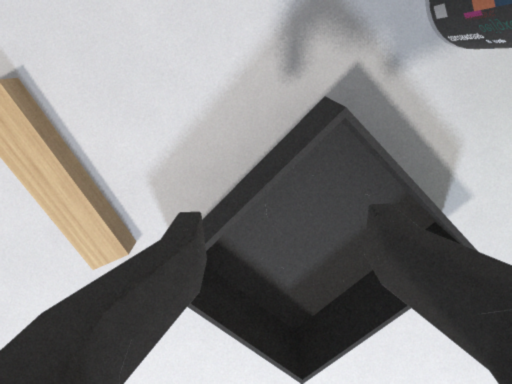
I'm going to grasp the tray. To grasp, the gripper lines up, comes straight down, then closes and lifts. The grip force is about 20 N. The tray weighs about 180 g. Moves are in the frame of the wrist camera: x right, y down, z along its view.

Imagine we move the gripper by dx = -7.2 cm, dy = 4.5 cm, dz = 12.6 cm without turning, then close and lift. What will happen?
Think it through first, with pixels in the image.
Open fingertips: (134, 273) and (212, 270)
Their height above the table: 3.5 cm
Way in: clear.
The fingers overlap it by 1.9 cm from their tips.
Width at the pads: 1.4 cm
Once gripped, the pads press on it about 20° from head-on.
Weight: about 180 g
Center of mass: (310, 244), 10.4 cm horizontally from the middle of where it's gripped
The pads can hold that.
Answer: It's held firmly, and lifts cleanly.
